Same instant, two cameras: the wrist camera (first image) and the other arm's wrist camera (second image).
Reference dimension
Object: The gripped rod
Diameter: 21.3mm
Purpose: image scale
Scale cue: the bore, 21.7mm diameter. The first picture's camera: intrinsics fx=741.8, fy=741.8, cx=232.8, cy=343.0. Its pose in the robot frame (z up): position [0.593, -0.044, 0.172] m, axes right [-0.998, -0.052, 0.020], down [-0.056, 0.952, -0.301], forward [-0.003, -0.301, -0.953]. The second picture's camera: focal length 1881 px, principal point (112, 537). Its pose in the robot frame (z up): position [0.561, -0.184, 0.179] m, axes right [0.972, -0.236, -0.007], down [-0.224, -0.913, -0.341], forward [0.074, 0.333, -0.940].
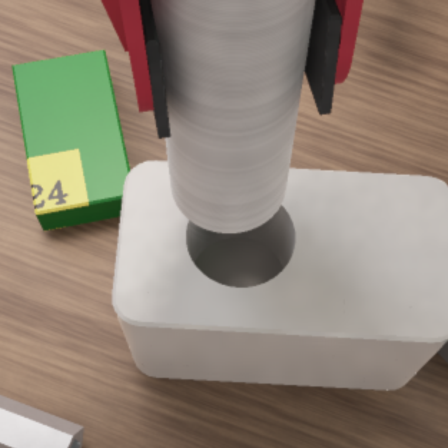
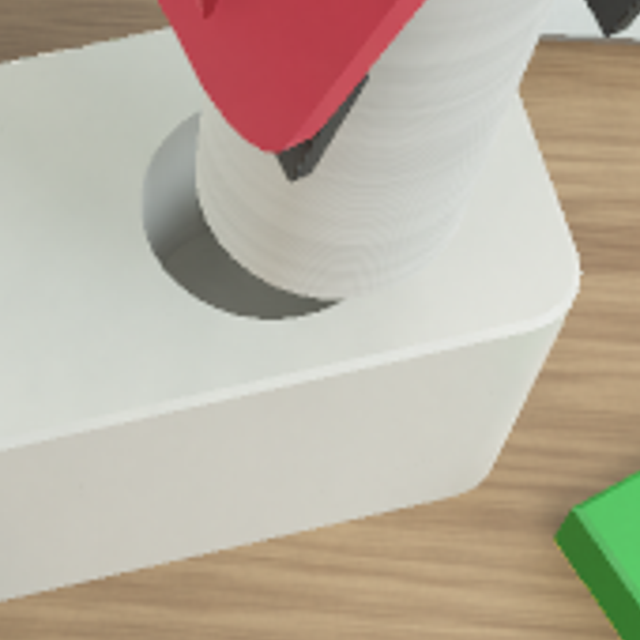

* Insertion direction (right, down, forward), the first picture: [-0.02, 0.30, 0.95]
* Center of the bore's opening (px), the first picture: (240, 236)
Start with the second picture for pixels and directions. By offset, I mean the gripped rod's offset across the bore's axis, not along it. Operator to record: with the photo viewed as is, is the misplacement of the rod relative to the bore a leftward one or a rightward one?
Rightward
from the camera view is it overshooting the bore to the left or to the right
to the right
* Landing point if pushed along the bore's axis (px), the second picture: (316, 246)
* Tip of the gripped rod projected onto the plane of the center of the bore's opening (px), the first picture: (227, 213)
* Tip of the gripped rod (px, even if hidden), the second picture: (328, 185)
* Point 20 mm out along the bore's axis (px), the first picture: (244, 185)
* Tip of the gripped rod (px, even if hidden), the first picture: (228, 188)
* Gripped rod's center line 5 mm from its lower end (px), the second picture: (336, 154)
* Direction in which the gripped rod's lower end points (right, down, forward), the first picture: [-0.02, 0.36, 0.93]
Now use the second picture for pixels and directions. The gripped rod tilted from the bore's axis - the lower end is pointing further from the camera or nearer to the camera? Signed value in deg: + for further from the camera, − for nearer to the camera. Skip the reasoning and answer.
+3
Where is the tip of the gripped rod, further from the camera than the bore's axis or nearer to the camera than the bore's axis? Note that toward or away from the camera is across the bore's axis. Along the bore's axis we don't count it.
Nearer
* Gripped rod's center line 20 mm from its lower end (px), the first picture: (230, 119)
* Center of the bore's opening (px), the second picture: (268, 204)
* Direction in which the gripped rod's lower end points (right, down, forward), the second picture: [-0.01, 0.28, 0.96]
